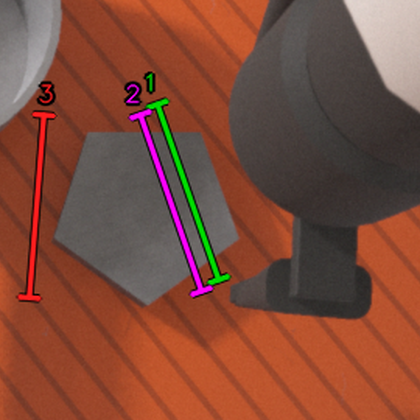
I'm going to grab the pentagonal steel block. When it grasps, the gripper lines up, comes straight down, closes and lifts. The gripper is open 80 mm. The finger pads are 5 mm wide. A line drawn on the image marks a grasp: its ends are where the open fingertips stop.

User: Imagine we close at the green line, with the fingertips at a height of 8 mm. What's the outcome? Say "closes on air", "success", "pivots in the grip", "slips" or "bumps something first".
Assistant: success
